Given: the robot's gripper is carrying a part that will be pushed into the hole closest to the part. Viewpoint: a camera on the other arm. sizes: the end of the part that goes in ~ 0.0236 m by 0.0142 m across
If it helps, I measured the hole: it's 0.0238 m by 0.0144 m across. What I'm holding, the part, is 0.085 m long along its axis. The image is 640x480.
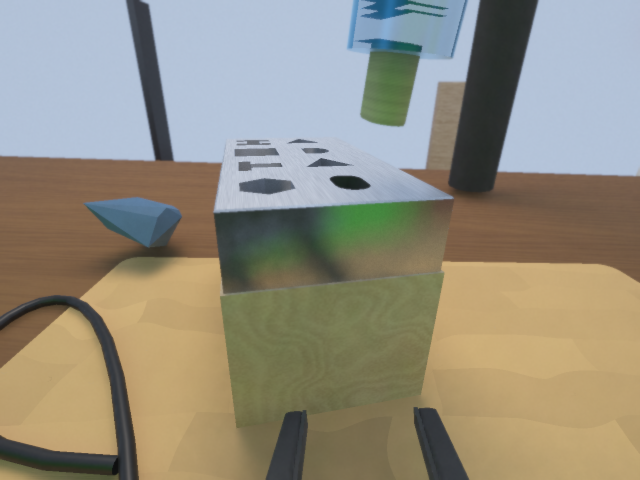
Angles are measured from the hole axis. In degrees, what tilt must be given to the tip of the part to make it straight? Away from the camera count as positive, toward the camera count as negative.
-2.3°

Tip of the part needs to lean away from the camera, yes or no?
No

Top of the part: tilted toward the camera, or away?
Toward

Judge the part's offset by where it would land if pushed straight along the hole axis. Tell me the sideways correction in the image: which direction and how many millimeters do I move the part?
Left, 11.1 mm

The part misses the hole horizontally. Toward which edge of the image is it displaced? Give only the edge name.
right

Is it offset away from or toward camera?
Away

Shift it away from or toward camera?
Toward

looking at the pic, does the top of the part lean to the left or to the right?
right
